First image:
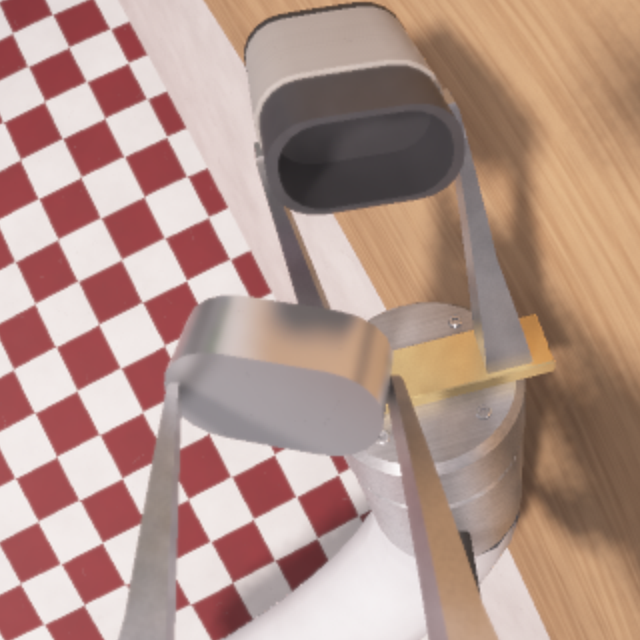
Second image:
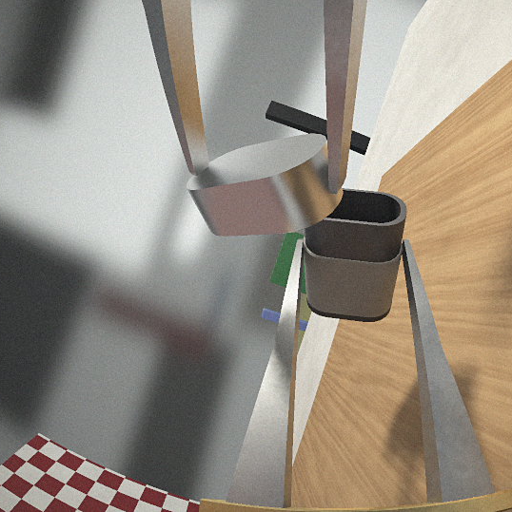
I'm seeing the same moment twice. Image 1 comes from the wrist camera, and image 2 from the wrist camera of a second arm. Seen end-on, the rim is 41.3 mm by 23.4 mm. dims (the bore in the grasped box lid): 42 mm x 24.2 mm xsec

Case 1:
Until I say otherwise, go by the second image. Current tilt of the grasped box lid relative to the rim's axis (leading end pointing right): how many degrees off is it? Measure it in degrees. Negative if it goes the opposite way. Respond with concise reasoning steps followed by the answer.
Leading end at (272, 208)
10 mm back along its center line: (259, 180)
If it were straight, that would be at (268, 179)
The difference has a component of 9.7 px left
At about 3.42 px/mm, that's 9.7 / 3.42 = 2.8 mm
Its back end leans asin(2.8 / 10) = 16° that way, so its leading end points right
Final answer: +16
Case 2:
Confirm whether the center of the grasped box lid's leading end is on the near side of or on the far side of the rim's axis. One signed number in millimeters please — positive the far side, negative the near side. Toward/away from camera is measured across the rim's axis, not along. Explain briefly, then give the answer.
The second image: leading end at (272, 208), rim at (355, 204)
The first image: leading end at (288, 347), rim at (367, 161)
Let g be the gap along the axis, d the offset away from the second image's camera, and s the offset to the right in the second image
s ≈ -28.5 mm
In the second image it looks -2.2 mm out along the axis: 0.82 g + 0.56 d + 0.07 s = -2.2
In the first image it looks 31.7 mm out along the axis: 0.55 g - 0.83 d + 0.01 s = 31.7
Solving: g = 17.9 mm, d = -26.6 mm
Final answer: -26.6
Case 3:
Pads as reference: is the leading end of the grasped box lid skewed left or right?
right
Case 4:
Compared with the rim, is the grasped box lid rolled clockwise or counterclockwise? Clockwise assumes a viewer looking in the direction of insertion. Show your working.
Across its leading end, its midline runs from (218, 213) to (340, 202)
Matched to the rim, that would run from (213, 220) to (343, 195)
So it's rolled about 10° clockwise
Final answer: clockwise
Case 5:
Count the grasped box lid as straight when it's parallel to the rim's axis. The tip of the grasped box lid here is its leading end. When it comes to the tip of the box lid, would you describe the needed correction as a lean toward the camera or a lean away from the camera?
Away
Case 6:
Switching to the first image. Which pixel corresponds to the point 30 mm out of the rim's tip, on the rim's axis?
(399, 252)
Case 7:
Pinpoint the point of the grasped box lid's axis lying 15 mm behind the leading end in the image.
(273, 401)
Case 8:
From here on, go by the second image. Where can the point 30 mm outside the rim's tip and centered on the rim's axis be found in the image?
(359, 135)
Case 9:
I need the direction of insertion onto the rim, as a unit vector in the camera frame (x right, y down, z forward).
[-0.02, 0.73, 0.68]
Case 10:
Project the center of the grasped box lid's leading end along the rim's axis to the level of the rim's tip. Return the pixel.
(277, 251)
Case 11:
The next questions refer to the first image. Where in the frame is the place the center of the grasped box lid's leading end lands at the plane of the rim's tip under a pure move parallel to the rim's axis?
(281, 292)
